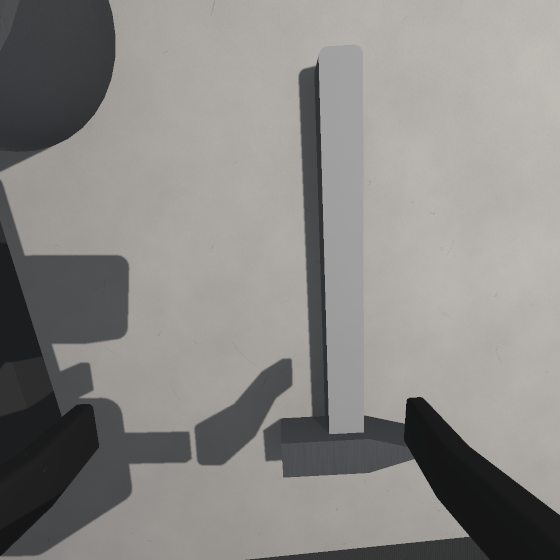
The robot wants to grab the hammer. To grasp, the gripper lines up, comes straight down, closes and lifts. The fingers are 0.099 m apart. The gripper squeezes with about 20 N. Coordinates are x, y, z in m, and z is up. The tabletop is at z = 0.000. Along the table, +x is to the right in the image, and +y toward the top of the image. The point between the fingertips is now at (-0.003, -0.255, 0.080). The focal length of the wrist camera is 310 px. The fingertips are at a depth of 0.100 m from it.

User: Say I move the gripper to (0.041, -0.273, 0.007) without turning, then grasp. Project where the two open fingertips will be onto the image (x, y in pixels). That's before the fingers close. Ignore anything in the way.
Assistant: (252, 368) and (427, 365)

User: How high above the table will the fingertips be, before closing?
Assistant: 0.007 m

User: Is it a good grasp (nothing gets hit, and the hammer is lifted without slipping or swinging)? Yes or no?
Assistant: Yes
